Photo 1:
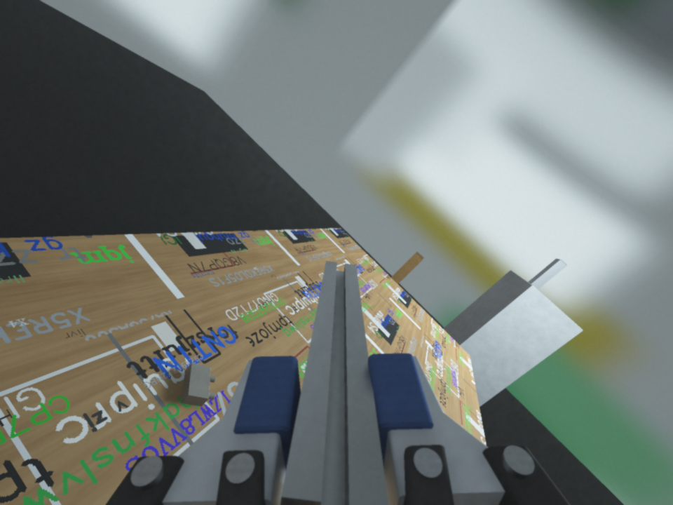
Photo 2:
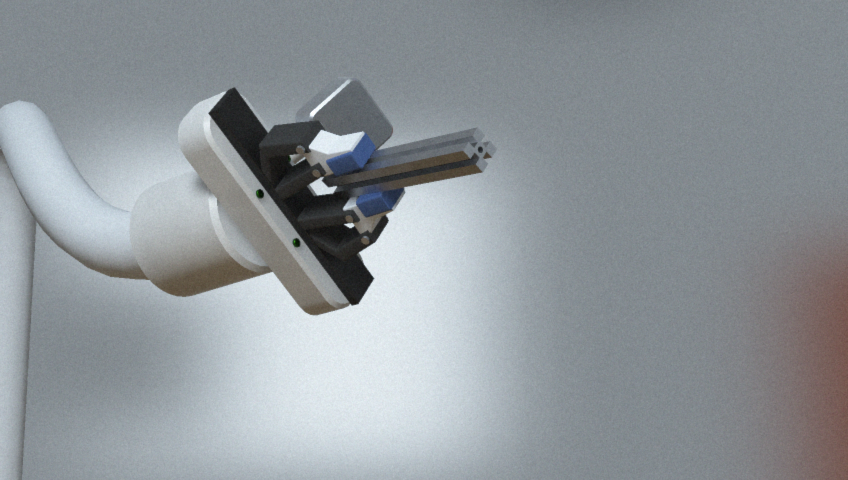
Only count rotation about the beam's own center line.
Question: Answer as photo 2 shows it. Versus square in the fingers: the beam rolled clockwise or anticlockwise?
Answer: anticlockwise
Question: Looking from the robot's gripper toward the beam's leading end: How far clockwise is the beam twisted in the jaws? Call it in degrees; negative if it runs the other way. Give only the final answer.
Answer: 8.4
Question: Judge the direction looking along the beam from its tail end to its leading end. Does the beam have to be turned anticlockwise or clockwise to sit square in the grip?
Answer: anticlockwise
